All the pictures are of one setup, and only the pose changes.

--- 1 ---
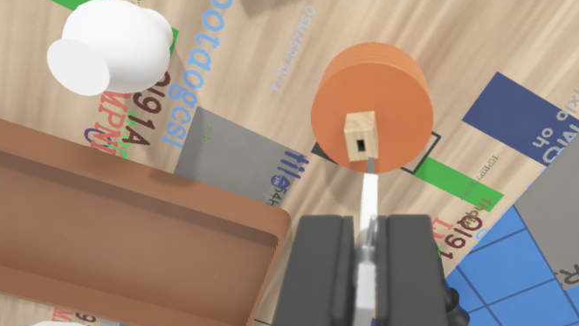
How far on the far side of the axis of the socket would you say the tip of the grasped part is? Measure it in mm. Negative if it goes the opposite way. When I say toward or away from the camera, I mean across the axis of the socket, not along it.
1.1

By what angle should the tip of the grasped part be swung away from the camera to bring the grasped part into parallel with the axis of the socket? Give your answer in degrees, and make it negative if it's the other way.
-0.1

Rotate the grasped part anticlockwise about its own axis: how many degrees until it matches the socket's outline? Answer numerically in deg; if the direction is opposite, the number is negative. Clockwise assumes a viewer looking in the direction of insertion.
14.7

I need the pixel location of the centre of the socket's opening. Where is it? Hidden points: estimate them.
x=361, y=145

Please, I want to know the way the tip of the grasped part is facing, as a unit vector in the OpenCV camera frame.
[0.00, -0.52, 0.86]

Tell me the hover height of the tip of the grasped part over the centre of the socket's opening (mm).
8.2

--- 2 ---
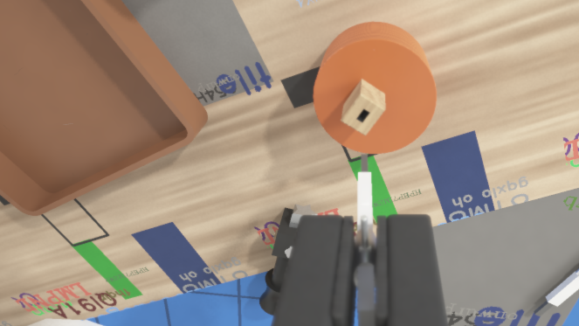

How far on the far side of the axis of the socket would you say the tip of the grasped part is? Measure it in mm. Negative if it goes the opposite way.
9.3

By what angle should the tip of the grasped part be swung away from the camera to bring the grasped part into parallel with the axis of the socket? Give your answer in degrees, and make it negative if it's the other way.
1.0

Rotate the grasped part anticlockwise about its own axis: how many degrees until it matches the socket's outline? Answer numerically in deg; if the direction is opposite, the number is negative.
-35.6

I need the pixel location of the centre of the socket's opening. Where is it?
x=363, y=115

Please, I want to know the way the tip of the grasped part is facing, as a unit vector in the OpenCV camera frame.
[-0.04, -0.54, 0.84]

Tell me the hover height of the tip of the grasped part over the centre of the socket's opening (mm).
11.5

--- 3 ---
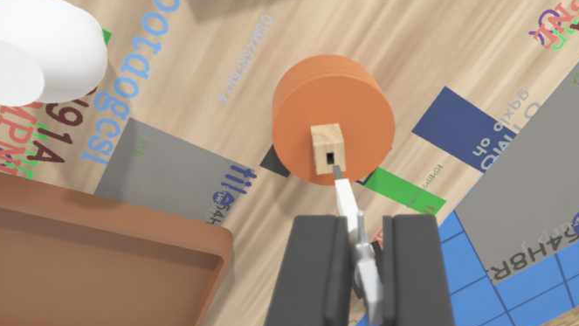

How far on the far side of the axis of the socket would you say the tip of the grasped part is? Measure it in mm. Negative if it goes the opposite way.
0.7

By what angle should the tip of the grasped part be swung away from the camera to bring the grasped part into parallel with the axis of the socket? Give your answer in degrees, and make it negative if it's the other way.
-2.7

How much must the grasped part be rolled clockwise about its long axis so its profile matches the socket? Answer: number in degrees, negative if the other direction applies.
0.0

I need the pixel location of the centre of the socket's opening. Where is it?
x=330, y=158

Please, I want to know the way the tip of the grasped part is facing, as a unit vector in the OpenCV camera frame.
[-0.23, -0.45, 0.86]

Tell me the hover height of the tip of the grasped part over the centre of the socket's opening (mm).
6.7

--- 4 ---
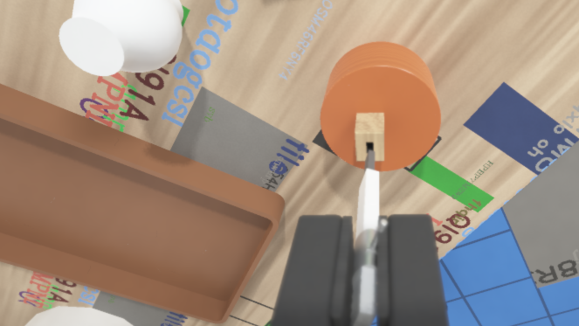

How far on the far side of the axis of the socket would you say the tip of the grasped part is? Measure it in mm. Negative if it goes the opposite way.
-3.8

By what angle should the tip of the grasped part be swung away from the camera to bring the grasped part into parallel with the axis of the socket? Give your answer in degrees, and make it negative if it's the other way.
0.0

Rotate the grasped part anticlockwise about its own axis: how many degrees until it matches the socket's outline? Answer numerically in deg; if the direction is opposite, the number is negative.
18.6

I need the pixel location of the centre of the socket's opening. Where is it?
x=369, y=147

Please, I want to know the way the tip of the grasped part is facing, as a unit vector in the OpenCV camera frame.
[0.00, -0.57, 0.82]

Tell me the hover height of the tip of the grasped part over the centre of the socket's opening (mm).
10.3

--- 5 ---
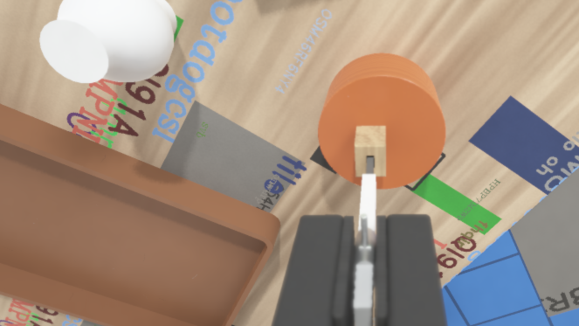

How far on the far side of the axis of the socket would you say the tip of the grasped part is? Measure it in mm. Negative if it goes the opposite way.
0.0

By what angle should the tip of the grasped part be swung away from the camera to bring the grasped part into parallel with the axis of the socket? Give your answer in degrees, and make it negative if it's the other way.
0.0

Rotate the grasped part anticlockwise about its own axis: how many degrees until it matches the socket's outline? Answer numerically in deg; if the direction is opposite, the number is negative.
0.0

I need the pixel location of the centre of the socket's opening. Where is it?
x=370, y=161

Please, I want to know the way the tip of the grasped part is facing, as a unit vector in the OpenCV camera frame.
[0.00, -0.52, 0.86]

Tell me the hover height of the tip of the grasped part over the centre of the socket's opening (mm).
0.3

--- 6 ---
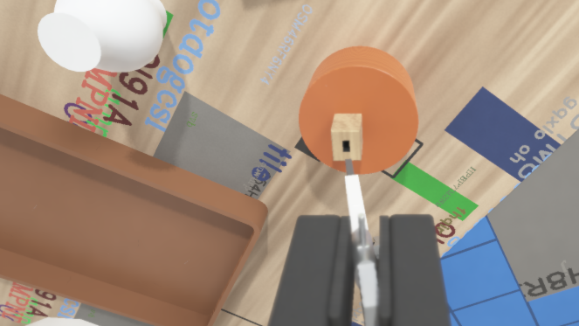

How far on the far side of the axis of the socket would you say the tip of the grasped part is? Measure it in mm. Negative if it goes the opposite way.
-0.3

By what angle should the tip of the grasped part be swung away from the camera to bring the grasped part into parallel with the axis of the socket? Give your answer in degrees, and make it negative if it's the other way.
-2.0

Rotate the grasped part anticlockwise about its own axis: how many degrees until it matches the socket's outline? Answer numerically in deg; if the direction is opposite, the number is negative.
-1.1

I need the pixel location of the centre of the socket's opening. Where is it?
x=346, y=146

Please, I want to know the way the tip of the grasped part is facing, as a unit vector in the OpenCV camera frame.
[-0.15, -0.50, 0.85]

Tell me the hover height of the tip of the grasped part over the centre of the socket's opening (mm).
11.5

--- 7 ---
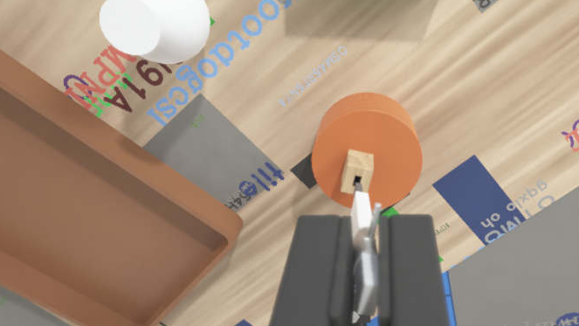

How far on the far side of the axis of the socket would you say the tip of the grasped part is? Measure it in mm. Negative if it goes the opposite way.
-5.5

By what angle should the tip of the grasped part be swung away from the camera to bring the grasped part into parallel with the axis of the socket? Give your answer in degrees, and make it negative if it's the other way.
-7.8

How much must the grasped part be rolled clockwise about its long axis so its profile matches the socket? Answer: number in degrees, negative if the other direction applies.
1.2

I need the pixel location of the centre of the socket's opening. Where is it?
x=357, y=181

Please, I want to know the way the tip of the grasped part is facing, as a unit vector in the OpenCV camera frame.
[-0.09, -0.30, 0.95]

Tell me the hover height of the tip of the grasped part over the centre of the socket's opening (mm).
15.2

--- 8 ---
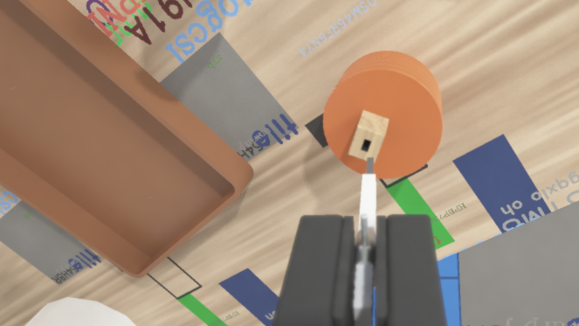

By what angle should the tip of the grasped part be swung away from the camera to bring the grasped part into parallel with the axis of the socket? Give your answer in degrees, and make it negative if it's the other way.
0.0

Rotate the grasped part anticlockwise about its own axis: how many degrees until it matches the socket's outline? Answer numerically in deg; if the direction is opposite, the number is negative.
-19.4

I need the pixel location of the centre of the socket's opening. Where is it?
x=366, y=145

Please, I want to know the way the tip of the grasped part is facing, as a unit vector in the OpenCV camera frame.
[0.00, -0.52, 0.86]

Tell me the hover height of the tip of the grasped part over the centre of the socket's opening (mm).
10.0
